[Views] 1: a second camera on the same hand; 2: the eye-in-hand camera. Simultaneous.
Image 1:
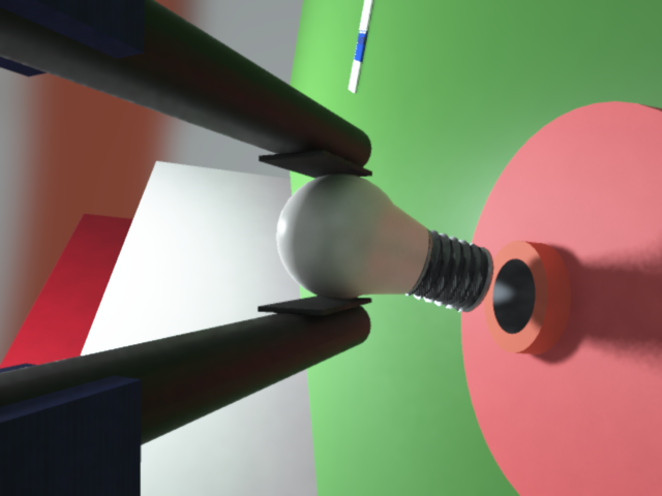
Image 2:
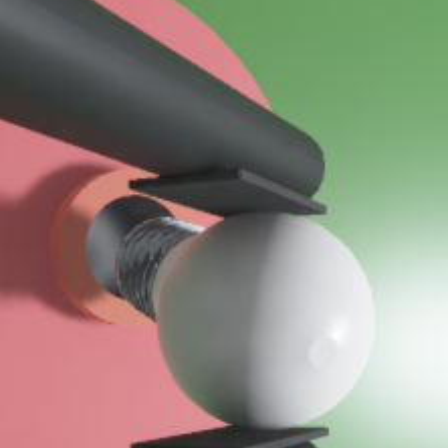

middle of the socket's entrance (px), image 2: (136, 248)
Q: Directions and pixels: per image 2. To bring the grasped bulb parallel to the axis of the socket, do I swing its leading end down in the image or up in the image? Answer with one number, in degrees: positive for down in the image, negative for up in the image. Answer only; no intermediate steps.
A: +11.3
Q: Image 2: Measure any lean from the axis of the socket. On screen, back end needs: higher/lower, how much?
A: Higher, 11.3°
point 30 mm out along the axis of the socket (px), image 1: (397, 285)
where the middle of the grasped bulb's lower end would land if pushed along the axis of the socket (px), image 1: (512, 284)
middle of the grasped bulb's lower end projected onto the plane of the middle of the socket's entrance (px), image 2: (137, 265)
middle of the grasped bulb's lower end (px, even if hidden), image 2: (160, 265)
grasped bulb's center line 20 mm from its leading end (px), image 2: (214, 294)
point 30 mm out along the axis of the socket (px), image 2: (214, 246)
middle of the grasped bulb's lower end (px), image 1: (475, 280)
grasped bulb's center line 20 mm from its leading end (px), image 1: (400, 256)
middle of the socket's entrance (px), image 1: (512, 296)
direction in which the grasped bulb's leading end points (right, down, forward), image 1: [0.94, 0.30, 0.19]
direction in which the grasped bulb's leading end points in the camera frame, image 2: [-0.48, -0.28, 0.83]
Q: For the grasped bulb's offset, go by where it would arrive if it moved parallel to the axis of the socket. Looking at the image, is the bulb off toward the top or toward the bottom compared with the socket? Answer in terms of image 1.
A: It's off toward the top of the image.
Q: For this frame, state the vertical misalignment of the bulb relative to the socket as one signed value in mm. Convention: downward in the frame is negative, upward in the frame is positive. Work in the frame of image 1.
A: +2.9 mm
